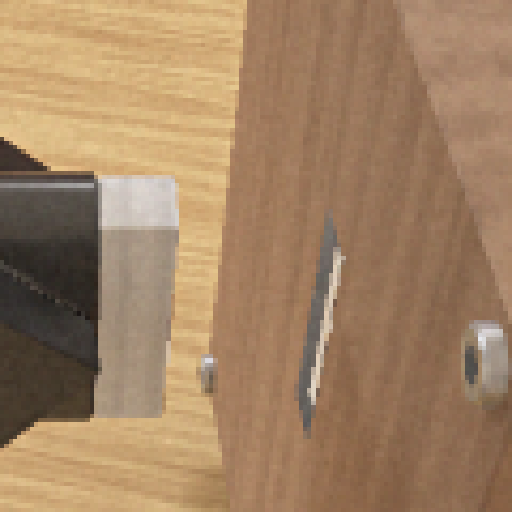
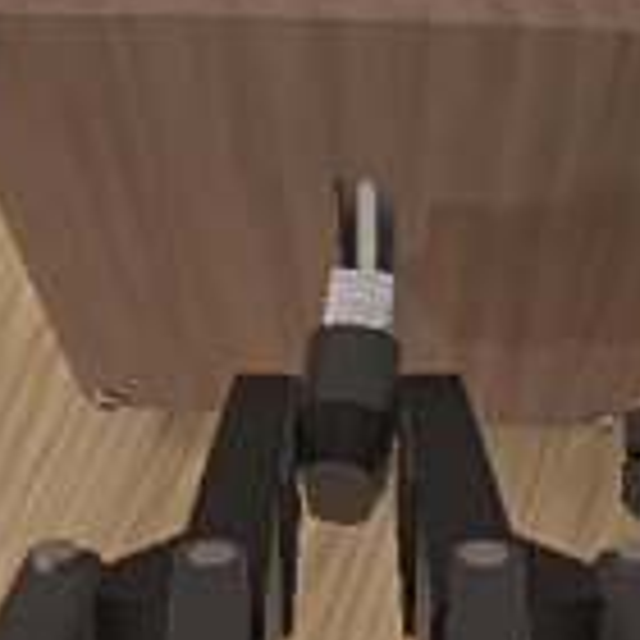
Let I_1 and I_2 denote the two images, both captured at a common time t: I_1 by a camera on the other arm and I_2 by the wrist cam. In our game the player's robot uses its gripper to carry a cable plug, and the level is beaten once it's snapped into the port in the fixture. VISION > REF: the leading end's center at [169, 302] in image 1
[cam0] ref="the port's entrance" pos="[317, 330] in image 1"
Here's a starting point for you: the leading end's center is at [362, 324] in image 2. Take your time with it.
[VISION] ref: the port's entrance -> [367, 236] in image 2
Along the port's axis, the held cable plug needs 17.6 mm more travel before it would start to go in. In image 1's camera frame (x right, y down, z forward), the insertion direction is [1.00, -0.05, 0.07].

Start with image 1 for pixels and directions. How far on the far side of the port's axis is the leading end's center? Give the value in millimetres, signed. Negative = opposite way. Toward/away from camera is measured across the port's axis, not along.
-4.4
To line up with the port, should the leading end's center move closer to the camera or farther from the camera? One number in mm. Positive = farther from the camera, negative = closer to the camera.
4.4
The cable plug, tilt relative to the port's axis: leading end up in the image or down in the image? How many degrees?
3 degrees down
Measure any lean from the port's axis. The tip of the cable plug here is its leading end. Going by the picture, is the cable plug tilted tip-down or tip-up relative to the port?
tip-down
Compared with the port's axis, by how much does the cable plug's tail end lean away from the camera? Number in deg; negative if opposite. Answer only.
3
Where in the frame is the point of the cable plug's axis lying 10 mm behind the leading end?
[78, 302]
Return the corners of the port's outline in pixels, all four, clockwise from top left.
[328, 205], [343, 258], [307, 444], [295, 392]
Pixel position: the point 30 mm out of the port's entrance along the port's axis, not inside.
[55, 342]
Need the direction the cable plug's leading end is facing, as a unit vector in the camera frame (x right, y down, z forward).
[1.00, 0.00, 0.03]
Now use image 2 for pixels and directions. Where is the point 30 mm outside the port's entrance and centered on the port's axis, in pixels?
[356, 424]
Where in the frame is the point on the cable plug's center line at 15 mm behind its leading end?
[348, 424]
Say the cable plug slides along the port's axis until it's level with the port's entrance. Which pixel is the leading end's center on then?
[368, 215]
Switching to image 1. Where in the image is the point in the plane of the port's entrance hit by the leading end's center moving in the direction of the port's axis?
[324, 295]
